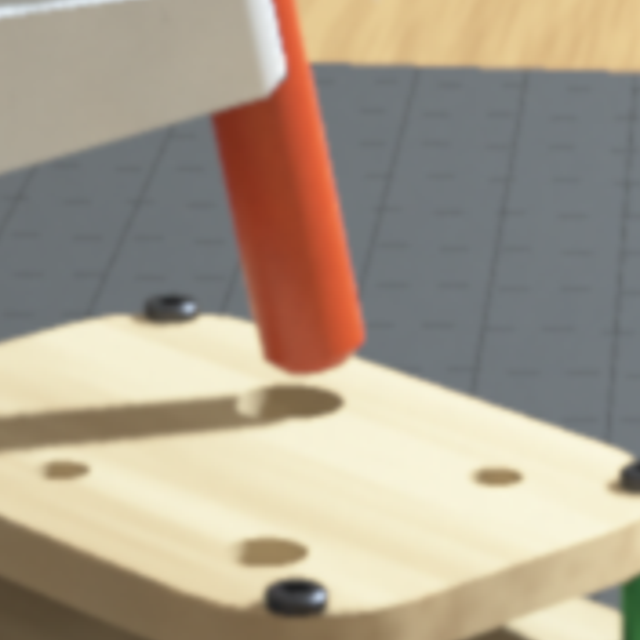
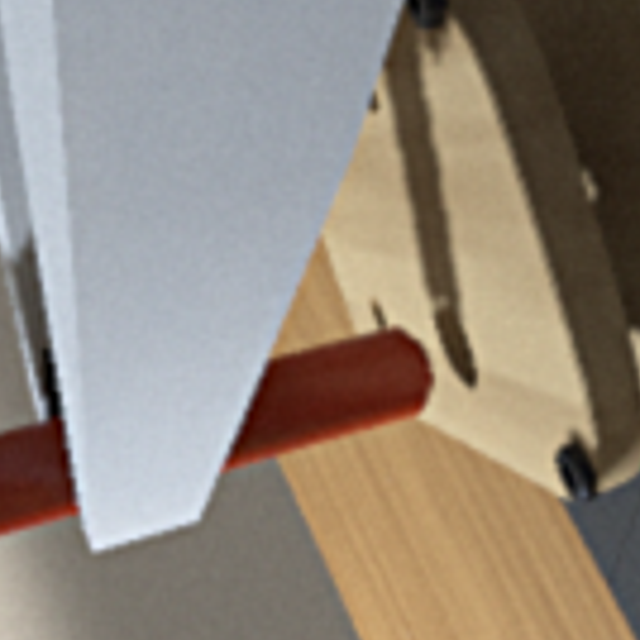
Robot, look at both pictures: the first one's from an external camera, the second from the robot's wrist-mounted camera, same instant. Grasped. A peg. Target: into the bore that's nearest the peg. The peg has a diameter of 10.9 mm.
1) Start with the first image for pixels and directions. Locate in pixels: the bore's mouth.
(289, 402)

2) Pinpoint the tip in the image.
(316, 363)

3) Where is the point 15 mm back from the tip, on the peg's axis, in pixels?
(287, 227)

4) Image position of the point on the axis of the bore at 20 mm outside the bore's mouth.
(288, 218)

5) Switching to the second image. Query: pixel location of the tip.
(419, 366)

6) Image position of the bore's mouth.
(453, 341)

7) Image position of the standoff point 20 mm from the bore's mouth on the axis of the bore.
(296, 403)

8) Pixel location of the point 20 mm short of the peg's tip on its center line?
(262, 410)

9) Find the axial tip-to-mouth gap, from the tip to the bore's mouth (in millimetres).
4 mm

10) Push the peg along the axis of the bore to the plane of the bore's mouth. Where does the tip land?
(452, 353)

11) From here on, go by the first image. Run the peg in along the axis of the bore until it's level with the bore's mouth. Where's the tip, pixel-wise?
(316, 403)

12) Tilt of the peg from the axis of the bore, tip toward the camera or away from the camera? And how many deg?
toward, 1°

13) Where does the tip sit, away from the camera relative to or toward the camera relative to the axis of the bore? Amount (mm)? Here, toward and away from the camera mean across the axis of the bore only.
0 mm

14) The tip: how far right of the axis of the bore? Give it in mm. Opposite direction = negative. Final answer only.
+3

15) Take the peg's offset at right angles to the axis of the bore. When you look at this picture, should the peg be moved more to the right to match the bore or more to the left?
left
